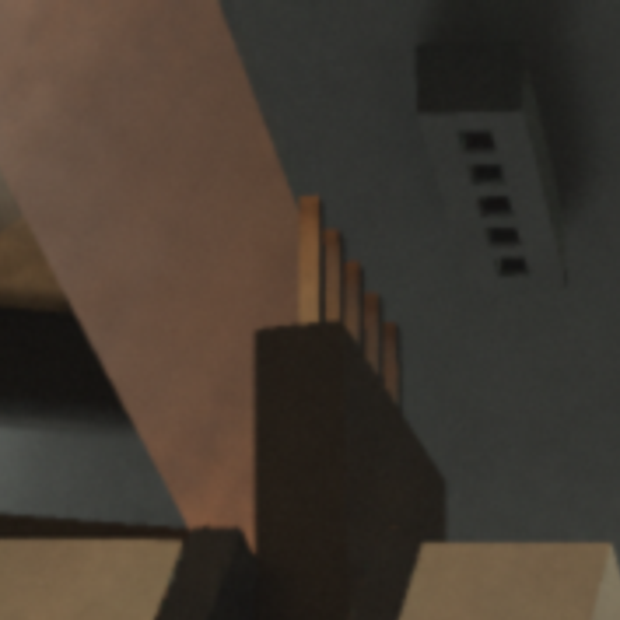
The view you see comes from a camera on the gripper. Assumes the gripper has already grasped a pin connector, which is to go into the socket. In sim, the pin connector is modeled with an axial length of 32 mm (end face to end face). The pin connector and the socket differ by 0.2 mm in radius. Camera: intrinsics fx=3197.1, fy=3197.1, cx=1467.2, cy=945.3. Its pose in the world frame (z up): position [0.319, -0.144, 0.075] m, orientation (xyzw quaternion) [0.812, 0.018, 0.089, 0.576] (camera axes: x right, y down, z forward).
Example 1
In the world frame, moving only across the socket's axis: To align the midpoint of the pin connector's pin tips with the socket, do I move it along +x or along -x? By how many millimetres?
+x, 5 mm

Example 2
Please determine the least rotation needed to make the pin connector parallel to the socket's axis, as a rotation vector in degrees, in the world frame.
[0, 0, 0]
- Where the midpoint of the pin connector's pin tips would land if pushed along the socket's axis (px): [350, 142]

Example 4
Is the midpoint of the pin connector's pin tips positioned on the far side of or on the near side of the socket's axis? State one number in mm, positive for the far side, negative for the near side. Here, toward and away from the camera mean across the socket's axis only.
-4

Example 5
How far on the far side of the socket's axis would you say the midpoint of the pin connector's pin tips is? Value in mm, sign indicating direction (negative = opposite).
-4

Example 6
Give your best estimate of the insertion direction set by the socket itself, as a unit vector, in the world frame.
[0.00, 0.00, -1.00]
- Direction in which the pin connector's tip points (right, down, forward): [-0.12, -0.94, 0.32]

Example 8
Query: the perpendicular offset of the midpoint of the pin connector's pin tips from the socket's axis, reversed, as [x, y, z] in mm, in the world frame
[5.3, -5.3, 0.0]

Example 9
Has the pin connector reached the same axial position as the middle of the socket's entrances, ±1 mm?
No

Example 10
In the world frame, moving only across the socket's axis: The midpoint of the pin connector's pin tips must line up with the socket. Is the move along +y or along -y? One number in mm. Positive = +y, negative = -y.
-5
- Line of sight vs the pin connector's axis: 59°

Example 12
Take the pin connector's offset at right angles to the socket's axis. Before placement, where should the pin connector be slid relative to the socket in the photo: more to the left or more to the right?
It should be slid more to the right.

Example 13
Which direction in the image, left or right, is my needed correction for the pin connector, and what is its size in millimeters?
Right, 6 mm
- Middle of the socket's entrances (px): [495, 206]
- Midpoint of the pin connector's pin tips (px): [352, 266]

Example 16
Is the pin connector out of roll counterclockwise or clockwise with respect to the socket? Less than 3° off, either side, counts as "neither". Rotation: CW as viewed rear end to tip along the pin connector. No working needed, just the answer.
Counterclockwise

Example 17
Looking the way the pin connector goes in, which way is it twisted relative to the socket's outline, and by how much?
Counterclockwise, 7°
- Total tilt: 0°
